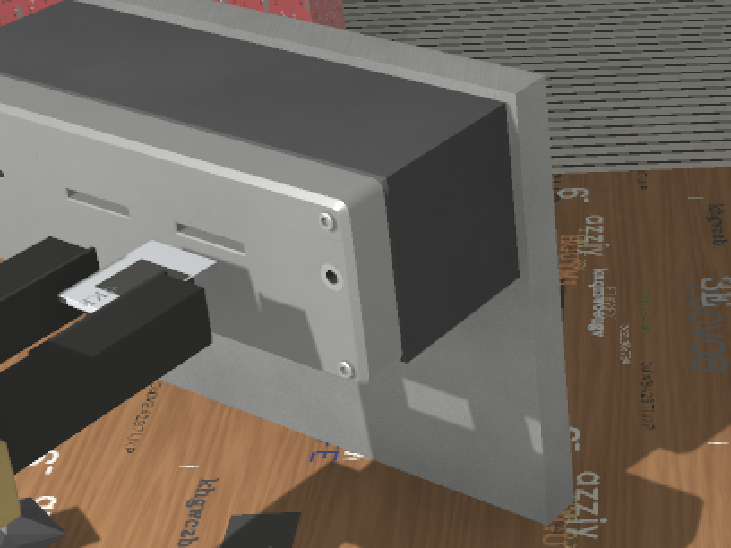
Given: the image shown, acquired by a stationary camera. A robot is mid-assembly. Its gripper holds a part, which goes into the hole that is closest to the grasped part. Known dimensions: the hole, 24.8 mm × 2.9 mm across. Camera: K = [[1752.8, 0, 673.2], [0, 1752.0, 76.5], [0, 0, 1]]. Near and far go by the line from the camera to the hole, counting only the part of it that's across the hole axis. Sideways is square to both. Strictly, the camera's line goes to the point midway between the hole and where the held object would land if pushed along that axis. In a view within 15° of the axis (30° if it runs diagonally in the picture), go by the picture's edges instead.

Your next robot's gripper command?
It's lined up and straight, so slide it straight in.
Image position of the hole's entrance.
(209, 238)
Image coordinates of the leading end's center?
(185, 253)
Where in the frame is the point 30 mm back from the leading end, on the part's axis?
(96, 306)
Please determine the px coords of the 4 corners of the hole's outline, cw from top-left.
(174, 223), (242, 244), (244, 254), (176, 232)
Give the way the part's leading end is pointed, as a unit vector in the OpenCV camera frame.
[0.52, -0.36, 0.77]
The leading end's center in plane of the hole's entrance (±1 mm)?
no
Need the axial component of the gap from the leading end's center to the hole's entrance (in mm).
8.6 mm
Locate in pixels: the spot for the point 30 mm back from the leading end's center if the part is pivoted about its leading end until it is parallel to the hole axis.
(97, 306)
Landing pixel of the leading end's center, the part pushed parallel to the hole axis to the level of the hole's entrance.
(208, 239)
